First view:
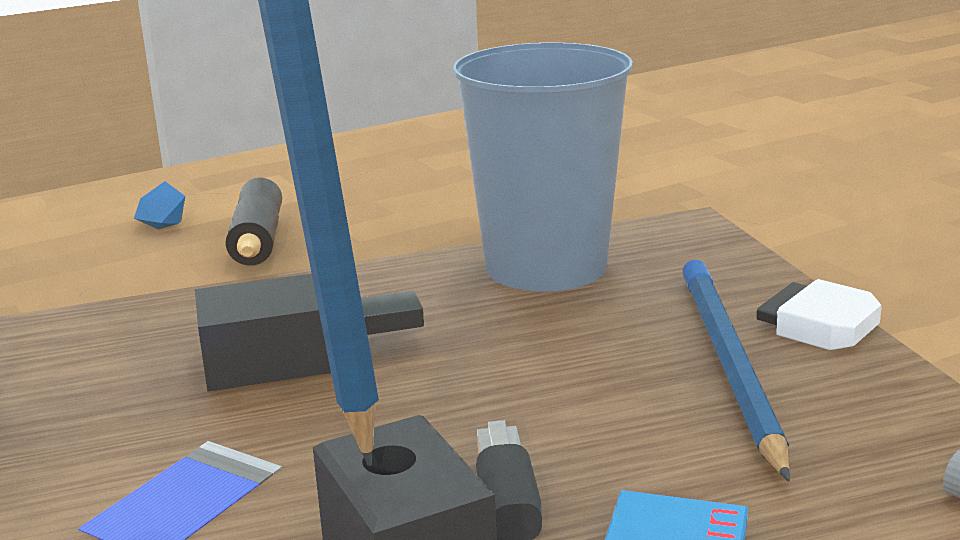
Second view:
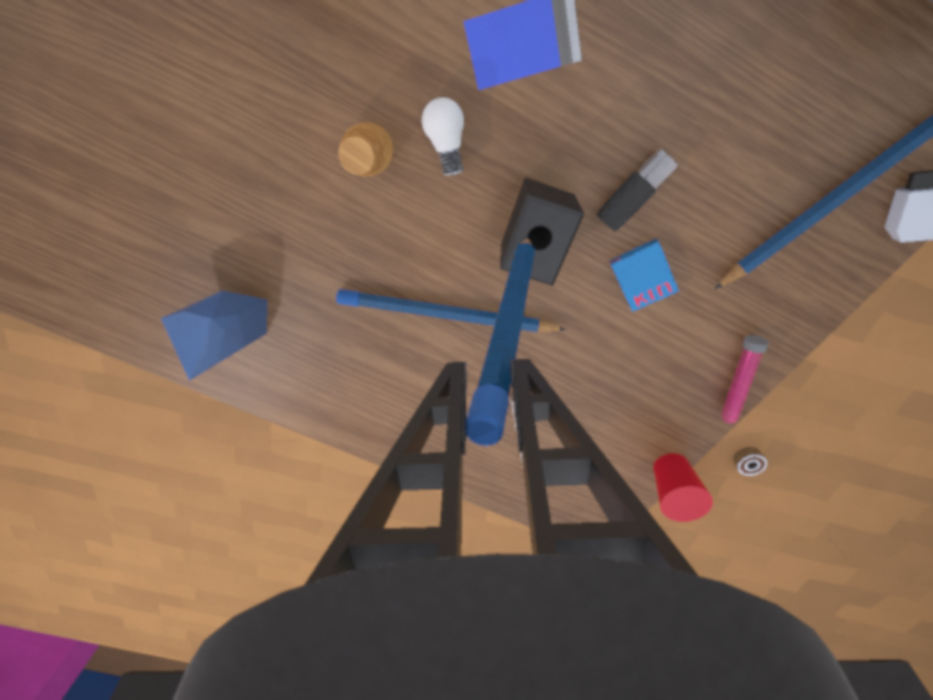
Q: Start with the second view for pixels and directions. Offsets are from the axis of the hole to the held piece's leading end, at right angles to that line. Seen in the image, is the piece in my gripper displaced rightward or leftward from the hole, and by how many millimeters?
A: Leftward, 5.8 mm

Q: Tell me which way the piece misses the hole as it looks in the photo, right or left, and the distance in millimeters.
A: Left, 5.8 millimeters

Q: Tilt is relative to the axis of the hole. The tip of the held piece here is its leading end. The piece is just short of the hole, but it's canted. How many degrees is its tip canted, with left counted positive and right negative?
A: -6°

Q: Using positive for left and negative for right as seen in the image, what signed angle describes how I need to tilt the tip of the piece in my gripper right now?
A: 6°
